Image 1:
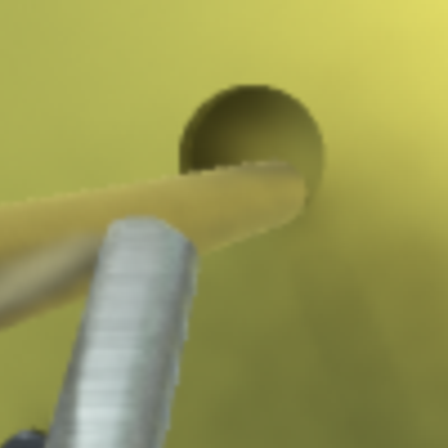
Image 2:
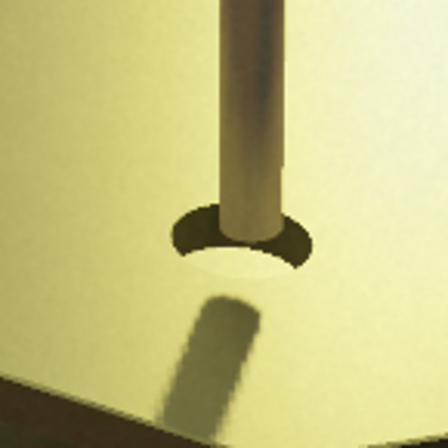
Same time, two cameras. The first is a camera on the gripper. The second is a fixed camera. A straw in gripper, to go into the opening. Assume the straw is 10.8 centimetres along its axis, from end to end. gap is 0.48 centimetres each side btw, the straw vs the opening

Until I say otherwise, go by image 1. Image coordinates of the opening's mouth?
x=251, y=157
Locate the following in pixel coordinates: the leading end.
x=273, y=192
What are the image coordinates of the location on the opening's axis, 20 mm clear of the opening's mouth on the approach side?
x=215, y=159
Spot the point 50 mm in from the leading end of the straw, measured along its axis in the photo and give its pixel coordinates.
x=100, y=239
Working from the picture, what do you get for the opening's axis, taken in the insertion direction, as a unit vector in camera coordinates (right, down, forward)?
[0.01, 0.06, 1.00]
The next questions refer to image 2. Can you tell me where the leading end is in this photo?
x=251, y=226
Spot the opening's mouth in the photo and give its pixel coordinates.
x=241, y=240
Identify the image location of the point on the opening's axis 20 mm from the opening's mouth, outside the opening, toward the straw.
x=258, y=90
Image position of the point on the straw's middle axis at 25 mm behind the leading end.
x=252, y=29
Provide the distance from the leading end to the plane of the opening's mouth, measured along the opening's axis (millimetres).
5.1 mm
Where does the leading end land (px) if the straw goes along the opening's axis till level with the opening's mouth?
x=246, y=263
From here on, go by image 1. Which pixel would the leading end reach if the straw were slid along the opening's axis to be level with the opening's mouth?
x=280, y=191
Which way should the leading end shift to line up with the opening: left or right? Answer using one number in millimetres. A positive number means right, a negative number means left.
-3.4
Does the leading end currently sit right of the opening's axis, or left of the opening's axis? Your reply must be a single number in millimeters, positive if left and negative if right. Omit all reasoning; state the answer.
-3.4
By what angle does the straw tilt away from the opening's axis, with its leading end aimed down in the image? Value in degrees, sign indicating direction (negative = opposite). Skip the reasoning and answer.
-2
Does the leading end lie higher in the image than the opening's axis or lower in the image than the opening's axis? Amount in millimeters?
Lower, 3.8 mm
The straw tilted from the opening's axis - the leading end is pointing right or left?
Right
